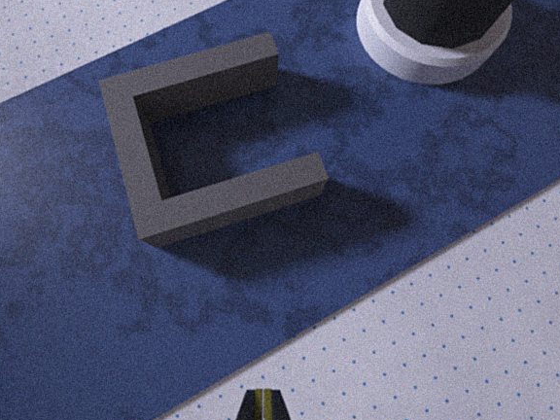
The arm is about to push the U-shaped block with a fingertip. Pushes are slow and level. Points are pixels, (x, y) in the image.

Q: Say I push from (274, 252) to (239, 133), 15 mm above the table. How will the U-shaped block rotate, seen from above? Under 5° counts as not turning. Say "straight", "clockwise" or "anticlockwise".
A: anticlockwise
